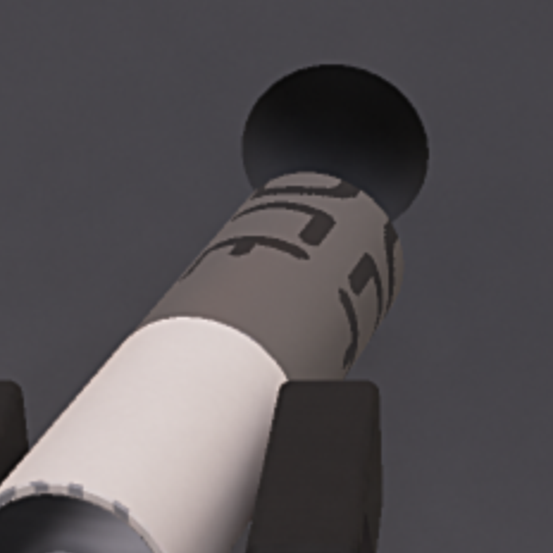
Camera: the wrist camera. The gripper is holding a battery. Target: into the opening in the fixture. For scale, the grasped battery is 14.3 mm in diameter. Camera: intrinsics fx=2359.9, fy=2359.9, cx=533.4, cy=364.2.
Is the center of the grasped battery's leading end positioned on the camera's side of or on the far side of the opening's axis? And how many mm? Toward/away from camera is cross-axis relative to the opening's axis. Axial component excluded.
Camera's side, 1 mm
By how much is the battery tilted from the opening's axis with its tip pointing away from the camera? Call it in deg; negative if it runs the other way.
-3
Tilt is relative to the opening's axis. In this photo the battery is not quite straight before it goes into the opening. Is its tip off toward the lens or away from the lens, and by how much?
Toward the lens, 3°
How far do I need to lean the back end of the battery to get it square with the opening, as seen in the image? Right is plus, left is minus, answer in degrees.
13°
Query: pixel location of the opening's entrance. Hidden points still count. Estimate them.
(335, 152)
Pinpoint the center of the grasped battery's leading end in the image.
(319, 253)
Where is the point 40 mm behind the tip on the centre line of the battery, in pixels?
(131, 503)
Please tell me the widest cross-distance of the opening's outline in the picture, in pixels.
188 px
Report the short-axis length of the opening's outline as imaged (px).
172 px
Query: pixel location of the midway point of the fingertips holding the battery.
(155, 442)
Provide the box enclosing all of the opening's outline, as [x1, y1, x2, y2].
[242, 64, 428, 237]
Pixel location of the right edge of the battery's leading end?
(403, 280)
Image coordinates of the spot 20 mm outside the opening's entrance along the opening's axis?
(316, 245)
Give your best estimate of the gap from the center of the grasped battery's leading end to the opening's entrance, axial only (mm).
23 mm
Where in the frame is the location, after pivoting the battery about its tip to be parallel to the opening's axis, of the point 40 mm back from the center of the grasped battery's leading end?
(269, 509)
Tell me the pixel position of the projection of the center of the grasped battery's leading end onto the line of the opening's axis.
(313, 262)
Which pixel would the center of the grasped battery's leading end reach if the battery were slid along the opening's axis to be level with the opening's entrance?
(340, 144)
